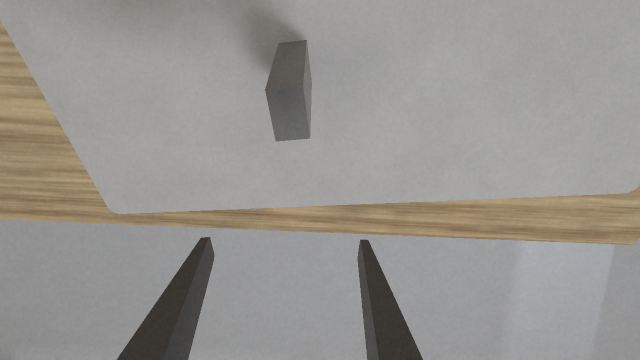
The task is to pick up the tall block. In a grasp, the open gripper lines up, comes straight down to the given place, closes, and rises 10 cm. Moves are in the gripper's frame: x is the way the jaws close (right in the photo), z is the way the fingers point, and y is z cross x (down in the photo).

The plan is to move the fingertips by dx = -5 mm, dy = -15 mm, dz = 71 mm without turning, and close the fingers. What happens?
The fingers miss it, and close on air.
